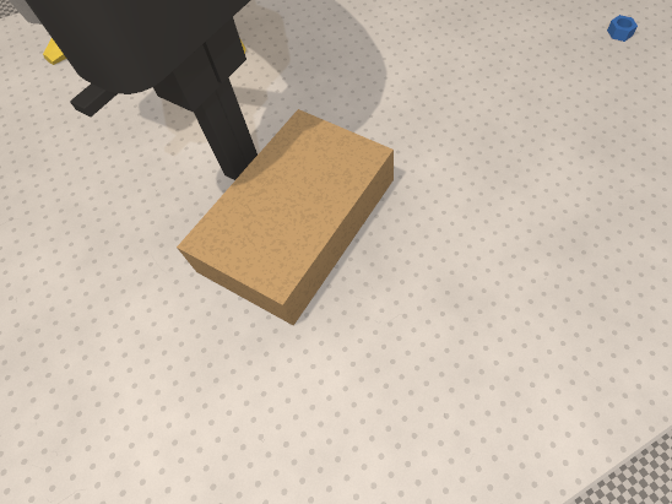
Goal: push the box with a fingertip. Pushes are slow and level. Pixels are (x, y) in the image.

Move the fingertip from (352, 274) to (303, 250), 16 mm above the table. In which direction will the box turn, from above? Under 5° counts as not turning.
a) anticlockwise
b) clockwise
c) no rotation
b
